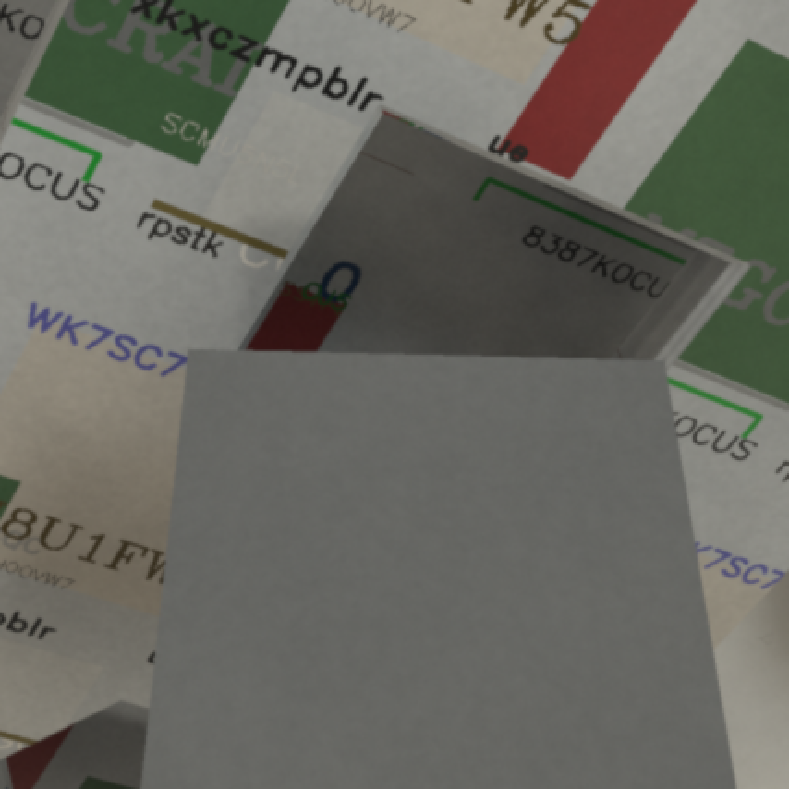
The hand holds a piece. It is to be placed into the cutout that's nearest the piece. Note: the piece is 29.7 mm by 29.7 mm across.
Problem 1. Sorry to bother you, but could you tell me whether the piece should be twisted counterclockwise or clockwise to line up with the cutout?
Clockwise
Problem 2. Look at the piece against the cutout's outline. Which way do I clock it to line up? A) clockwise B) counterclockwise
A
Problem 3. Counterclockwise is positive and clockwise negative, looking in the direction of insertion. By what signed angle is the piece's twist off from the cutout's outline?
+27.8°
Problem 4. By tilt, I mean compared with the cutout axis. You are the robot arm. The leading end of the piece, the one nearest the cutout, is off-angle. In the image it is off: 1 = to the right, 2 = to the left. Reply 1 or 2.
1
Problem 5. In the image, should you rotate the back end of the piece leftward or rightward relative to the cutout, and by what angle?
Rightward, 7.7°
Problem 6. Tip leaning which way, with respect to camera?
Toward the camera.
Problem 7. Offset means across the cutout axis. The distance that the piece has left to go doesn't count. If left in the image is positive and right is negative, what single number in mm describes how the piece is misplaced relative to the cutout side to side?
+5.5 mm
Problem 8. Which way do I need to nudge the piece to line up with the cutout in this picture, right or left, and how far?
Right, 5.5 mm
